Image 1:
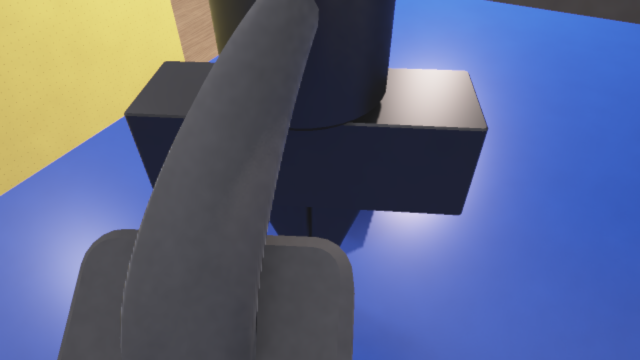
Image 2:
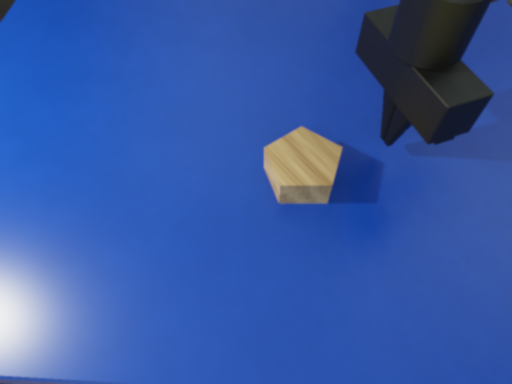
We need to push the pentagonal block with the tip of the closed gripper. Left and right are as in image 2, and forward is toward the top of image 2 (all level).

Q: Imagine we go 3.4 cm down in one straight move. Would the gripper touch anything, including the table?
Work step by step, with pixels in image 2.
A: Path of the gripper's tip: (385, 141) to (376, 164)
Height above the table: 1.6 cm to -1.8 cm
After 1.6 cm, a finger hits the table at (379, 147).
Answer: Yes.
